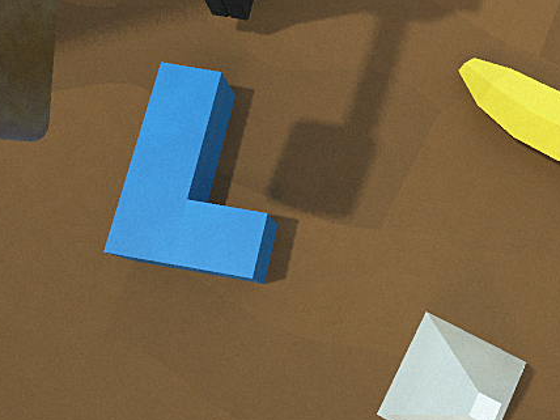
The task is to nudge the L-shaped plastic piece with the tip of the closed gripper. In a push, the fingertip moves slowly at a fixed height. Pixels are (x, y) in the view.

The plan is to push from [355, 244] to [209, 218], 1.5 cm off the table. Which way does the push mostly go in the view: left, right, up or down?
left

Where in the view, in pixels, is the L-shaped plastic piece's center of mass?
[189, 188]

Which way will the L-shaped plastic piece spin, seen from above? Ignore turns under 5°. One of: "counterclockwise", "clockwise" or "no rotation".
clockwise
